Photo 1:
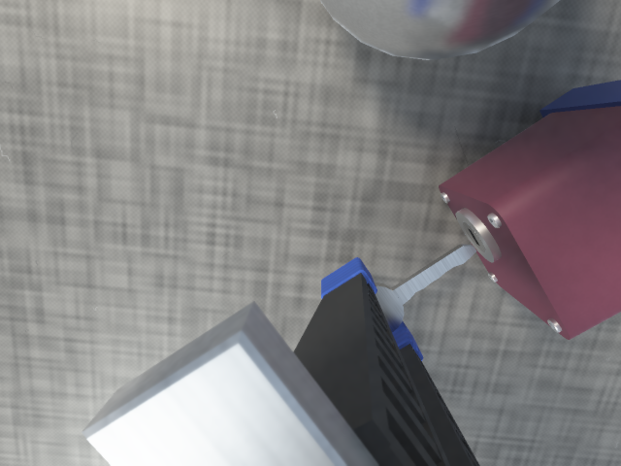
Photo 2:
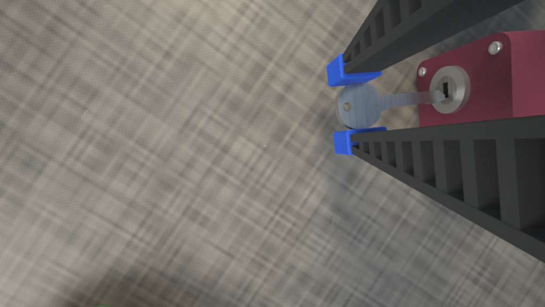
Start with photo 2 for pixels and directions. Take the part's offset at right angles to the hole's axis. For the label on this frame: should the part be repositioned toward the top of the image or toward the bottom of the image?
Top
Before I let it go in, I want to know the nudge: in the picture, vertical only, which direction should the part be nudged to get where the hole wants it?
Up
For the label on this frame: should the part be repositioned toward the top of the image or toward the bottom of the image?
Top
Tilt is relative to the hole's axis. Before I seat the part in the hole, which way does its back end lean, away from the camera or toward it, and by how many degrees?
Toward the camera, by 2 degrees.
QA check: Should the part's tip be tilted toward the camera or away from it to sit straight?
The tip should be tilted 2° toward the camera.
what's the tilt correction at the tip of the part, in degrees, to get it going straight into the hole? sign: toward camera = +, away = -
+2°
